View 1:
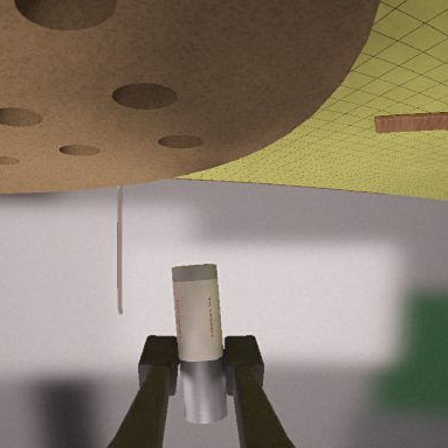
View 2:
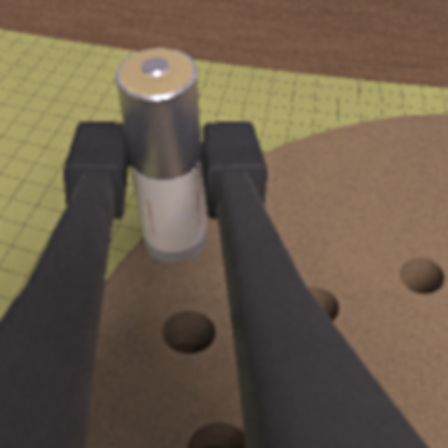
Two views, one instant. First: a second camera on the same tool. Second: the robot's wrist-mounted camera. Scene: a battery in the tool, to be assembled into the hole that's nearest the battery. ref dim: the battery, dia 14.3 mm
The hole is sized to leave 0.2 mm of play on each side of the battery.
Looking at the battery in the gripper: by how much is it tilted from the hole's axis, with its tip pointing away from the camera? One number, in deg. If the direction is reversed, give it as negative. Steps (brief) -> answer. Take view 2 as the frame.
If it were straight, the battery would be seen about 40° from end-on
It's seen about 36° from end-on
Its rear end leans 40 - 36 = 4° toward the camera, so its tip points away from the camera
So: +4
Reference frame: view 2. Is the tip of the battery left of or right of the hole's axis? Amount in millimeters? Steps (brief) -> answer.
Tip at [175, 238], hole at [189, 331]
Gap along the axis ≈ 38.7 mm
Pushed straight in, it lands at [173, 323]
Its miss has a component of 15.7 px left
Scale that way ≈ 3.7 px/mm
Offset = 15.7 / 3.7 = 4.2 mm
So: 4.2 mm left
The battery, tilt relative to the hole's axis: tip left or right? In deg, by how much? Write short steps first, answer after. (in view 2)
Tip at [175, 238]
50 mm back along its center line: [155, 70]
If it were straight, that would be at [178, 58]
The difference has a component of 21.3 px left
At about 5.7 px/mm, that's 21.3 / 5.7 = 3.7 mm
Its rear end leans asin(3.7 / 50) = 4° that way, so its tip points right
So: 4° right
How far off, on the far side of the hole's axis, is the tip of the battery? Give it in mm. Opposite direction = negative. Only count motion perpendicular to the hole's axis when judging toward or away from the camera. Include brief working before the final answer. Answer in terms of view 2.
View 2: tip at [175, 238], hole at [189, 331]
View 1: tip at [193, 265], hole at [181, 142]
Let g be the gap along the axis, d the offset away from view 2's camera, and s the offset to the right in view 2
s ≈ -4.2 mm
In view 2 it looks 21.8 mm out along the axis: 0.51 g + 0.86 d + 0.02 s = 21.8
In view 1 it looks 37.8 mm out along the axis: 0.96 g + 0.29 d = 37.8
Solving: g = 38.6 mm, d = 2.6 mm
So: +2.6
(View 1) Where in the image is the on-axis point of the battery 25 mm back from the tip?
[200, 343]
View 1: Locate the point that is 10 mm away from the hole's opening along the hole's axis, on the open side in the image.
[180, 172]
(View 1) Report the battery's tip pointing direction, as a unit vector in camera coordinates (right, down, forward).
[-0.08, -0.99, 0.11]
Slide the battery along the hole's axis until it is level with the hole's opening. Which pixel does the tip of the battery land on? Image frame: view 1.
[194, 144]
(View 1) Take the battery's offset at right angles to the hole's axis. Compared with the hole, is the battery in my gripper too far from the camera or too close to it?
It's too far from the camera.
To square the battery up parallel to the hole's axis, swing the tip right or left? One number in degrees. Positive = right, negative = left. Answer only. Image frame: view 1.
+4
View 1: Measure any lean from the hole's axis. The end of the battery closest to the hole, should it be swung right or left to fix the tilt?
It should be swung right.
